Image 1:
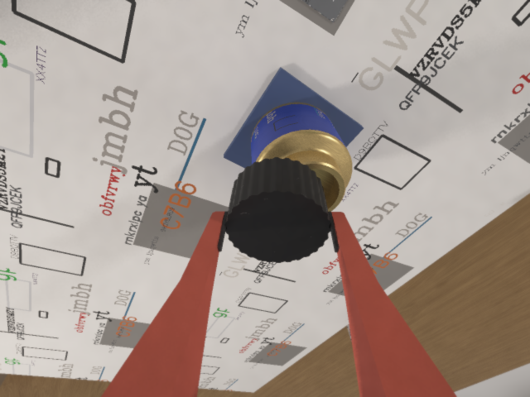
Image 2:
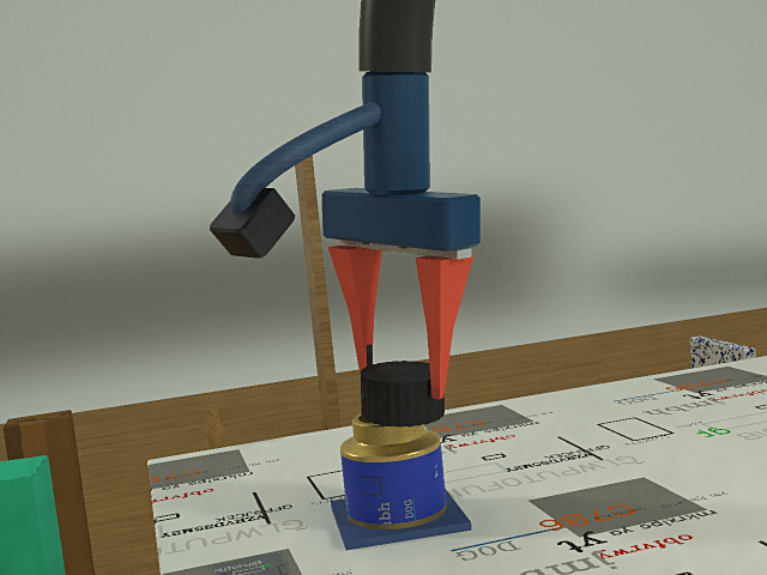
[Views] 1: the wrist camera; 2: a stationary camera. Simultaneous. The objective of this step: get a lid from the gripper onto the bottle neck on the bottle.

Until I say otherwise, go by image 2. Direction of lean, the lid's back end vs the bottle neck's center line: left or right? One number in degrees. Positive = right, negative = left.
+4
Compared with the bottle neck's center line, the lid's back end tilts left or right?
right
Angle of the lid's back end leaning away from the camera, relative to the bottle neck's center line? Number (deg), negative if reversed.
-4
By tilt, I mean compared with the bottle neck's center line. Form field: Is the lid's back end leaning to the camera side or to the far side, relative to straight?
The back end leans 4° to the camera side.
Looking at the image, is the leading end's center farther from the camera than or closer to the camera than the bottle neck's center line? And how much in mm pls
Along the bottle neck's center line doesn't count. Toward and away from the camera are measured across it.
18.4 mm closer
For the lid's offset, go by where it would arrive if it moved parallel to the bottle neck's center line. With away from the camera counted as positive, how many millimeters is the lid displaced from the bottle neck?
-18.4 mm
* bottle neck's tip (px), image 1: (308, 194)
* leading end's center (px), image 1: (277, 195)
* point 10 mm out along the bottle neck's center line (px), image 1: (311, 204)
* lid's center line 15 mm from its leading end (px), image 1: (277, 212)
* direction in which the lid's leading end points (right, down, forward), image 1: [0.03, -0.64, 0.77]
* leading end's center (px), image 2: (402, 413)
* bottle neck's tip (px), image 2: (387, 415)
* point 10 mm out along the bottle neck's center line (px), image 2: (386, 402)
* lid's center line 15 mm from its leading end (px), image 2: (402, 392)
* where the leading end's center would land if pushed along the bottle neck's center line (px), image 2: (403, 420)
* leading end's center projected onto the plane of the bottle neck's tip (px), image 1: (276, 190)
